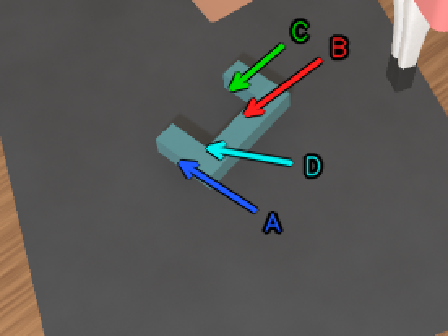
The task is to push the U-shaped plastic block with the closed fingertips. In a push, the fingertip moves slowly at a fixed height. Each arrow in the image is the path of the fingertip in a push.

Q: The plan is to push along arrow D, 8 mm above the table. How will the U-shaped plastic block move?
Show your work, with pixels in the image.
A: The push goes from (290, 162) to (209, 148).
In the image, it goes mostly left.
The center of mass is at (231, 126).
The push's line passes below the center of mass.
Pushing left, below the center of mass, turns it clockwise.
Answer: It slides, and turns clockwise by about 25° (seen from above).
